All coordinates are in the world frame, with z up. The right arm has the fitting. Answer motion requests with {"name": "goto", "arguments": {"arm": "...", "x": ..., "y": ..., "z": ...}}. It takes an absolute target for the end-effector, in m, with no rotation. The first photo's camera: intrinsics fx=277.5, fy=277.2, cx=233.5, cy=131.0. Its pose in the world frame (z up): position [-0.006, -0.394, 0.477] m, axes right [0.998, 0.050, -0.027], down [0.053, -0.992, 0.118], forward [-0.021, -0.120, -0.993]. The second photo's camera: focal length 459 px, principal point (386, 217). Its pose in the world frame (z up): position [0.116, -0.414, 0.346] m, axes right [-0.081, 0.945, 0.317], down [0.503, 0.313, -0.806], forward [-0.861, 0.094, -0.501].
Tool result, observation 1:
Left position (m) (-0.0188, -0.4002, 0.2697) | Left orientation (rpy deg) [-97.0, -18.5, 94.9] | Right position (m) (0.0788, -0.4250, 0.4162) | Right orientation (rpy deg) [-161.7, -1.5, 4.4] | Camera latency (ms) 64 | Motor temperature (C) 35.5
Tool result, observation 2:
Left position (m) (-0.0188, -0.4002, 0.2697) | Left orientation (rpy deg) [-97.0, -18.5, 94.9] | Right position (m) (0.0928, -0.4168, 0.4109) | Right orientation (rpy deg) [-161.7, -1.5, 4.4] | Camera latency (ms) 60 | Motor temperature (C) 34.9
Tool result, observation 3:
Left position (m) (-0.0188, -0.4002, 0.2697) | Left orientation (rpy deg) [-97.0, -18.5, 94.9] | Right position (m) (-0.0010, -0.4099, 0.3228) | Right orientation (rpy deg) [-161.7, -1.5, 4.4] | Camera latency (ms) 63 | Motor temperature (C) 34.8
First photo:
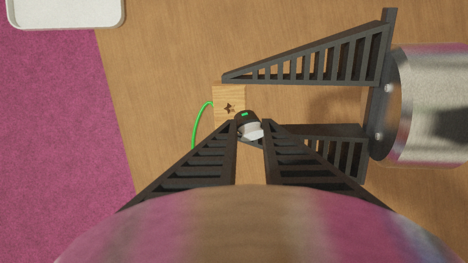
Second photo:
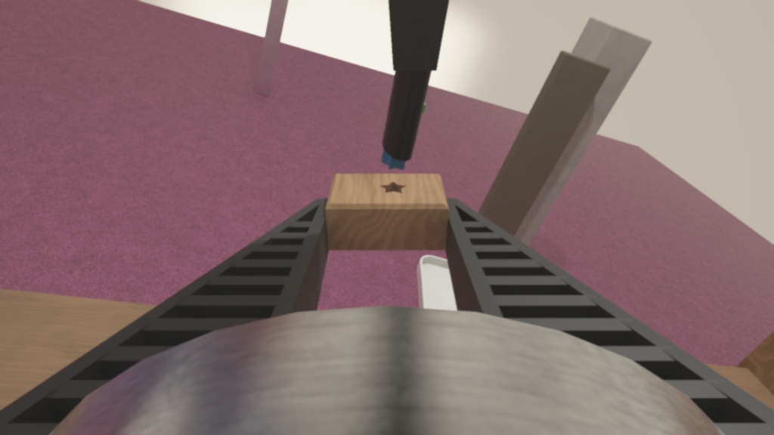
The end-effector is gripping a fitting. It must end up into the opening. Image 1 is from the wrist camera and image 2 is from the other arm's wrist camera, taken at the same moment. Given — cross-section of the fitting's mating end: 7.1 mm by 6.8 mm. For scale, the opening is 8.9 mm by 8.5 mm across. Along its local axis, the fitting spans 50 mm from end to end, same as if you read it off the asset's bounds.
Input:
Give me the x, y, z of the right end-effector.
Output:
(-0.0010, -0.4099, 0.3228)

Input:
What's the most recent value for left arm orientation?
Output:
[-97.0, -18.5, 94.9]

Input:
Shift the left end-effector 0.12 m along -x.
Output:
{"name": "goto", "arguments": {"arm": "left", "x": -0.1388, "y": -0.4002, "z": 0.2697}}

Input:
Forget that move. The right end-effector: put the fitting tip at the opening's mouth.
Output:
{"name": "goto", "arguments": {"arm": "right", "x": -0.0106, "y": -0.4067, "z": 0.3110}}
